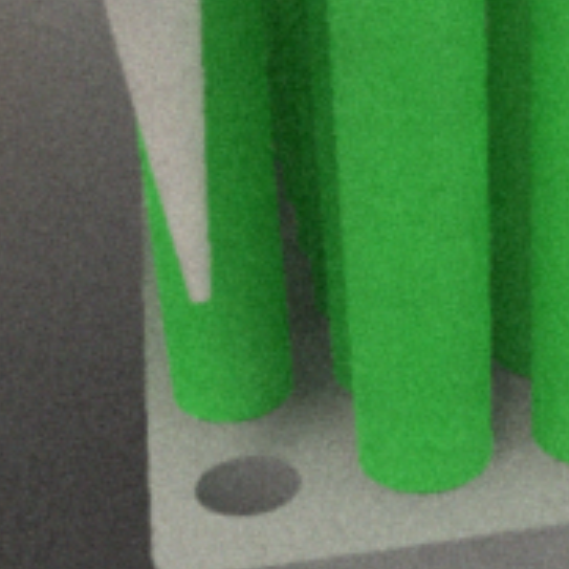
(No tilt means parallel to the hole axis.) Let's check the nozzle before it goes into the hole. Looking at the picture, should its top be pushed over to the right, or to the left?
Right
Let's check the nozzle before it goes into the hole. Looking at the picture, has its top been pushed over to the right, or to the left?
Left
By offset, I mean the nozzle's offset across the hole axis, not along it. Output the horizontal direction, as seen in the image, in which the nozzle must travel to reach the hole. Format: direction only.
right
